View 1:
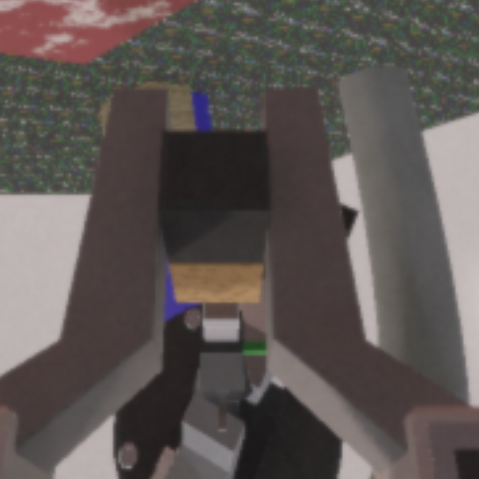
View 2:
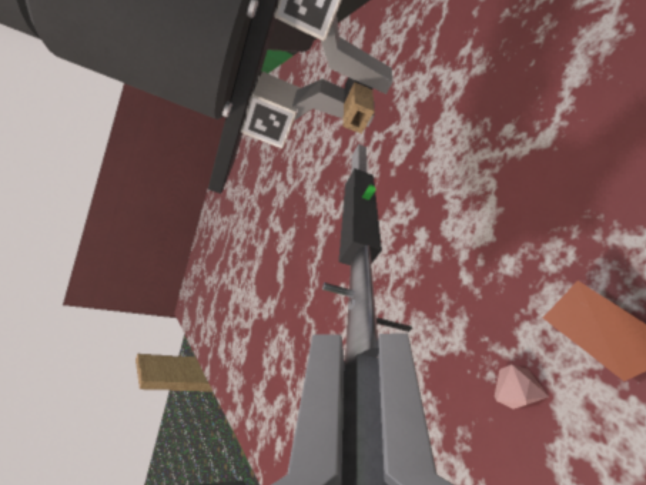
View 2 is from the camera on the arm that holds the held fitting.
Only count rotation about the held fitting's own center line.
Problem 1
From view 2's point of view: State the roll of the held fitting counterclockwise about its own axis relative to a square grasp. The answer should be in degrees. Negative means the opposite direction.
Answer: -26.7

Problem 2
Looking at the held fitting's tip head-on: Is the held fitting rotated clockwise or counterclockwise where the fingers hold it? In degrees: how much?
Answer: counterclockwise, 26.7°

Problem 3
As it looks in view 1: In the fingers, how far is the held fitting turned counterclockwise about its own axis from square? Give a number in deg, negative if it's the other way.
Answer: 26.7
